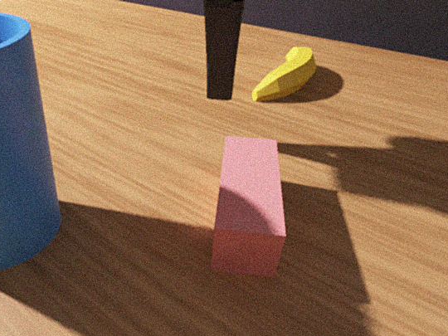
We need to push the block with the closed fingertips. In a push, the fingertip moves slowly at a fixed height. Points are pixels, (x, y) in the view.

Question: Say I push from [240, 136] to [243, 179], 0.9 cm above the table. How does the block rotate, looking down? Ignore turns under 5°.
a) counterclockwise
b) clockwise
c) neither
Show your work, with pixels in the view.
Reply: In the view, it goes mostly down.
The center of mass is at [247, 197]. Projected to the push's height, it's at [245, 204].
The push's line passes through the center of mass.
Pushing down, through the center of mass, slides it with almost no turn.
Answer: c
